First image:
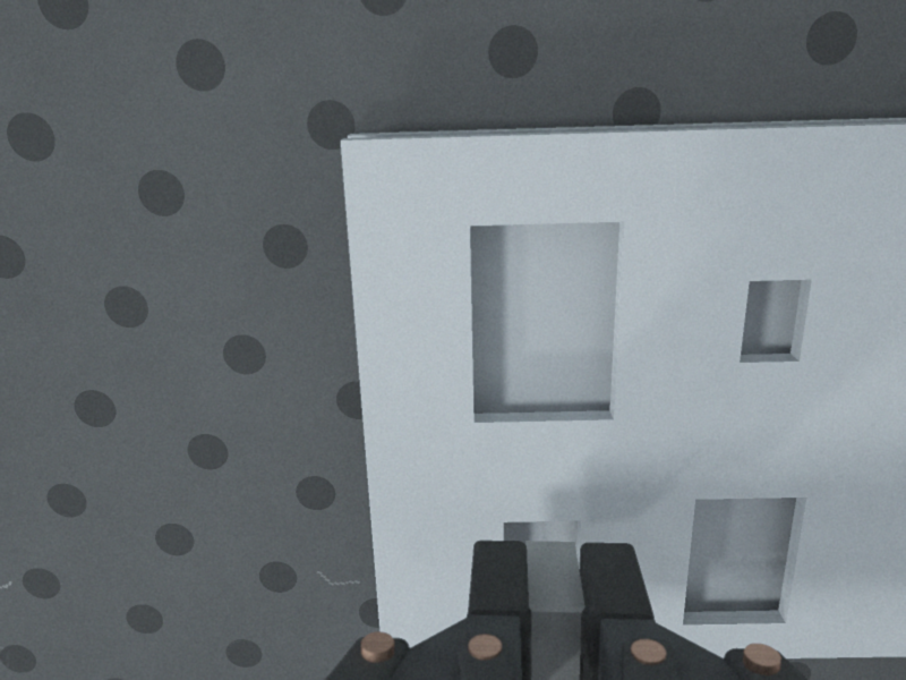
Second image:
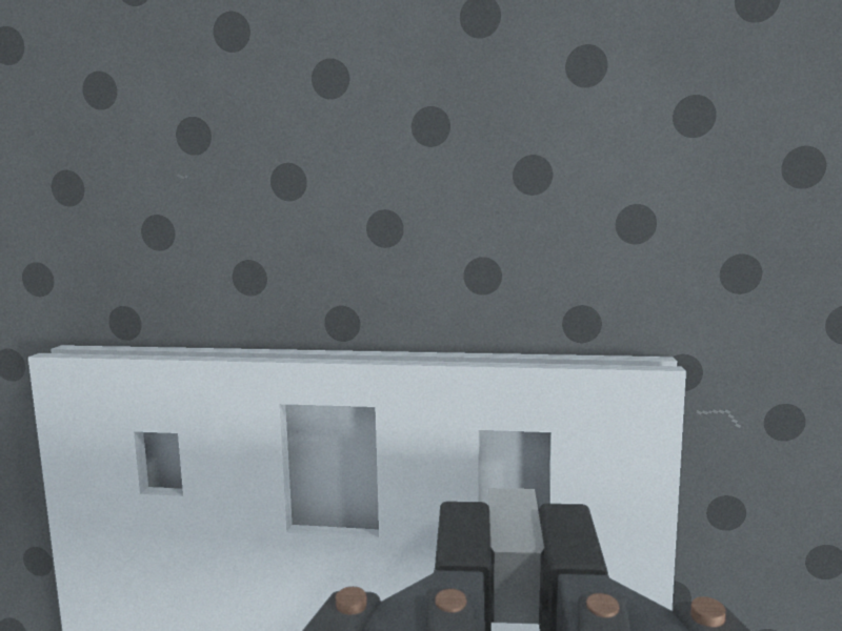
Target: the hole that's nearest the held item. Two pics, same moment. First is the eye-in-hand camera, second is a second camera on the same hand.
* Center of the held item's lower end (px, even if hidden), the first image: (549, 576)
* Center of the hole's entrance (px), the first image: (541, 567)
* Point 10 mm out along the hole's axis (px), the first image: (546, 599)
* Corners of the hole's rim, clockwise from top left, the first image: (503, 522), (580, 520), (577, 610), (503, 611)
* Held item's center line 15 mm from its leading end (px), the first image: (553, 625)
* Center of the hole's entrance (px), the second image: (514, 479)
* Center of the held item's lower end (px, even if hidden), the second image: (510, 521)
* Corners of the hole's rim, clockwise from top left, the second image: (478, 429), (551, 432), (549, 529), (478, 525)
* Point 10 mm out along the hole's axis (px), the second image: (513, 500)
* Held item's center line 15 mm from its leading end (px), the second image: (514, 566)
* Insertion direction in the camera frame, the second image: [0.14, -0.19, 0.97]
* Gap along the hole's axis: 9.3 mm
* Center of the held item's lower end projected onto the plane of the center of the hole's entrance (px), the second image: (511, 501)
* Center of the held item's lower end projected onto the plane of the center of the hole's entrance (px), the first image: (544, 546)

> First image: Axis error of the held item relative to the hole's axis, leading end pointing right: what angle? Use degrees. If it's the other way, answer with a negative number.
3

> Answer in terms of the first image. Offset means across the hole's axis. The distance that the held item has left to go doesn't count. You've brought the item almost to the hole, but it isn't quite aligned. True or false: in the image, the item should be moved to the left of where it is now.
True

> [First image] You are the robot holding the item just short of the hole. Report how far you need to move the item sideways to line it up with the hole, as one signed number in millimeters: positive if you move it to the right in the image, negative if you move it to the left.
-1.3 mm

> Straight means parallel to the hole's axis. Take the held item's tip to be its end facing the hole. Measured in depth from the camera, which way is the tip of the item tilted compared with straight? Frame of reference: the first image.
Away from the camera

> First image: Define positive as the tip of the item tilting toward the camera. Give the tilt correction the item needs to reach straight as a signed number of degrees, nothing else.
6

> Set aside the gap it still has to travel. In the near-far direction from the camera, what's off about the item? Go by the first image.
It's too near the camera.

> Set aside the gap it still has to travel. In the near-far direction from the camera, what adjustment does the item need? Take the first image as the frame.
Move it farther from the camera.

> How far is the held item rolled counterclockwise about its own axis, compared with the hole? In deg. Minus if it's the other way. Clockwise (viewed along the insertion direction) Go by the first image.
0

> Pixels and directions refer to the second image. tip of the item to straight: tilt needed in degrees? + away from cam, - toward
+5°

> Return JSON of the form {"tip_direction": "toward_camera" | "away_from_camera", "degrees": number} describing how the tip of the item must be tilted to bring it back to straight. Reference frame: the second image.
{"tip_direction": "away_from_camera", "degrees": 5}

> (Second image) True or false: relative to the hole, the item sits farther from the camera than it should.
True
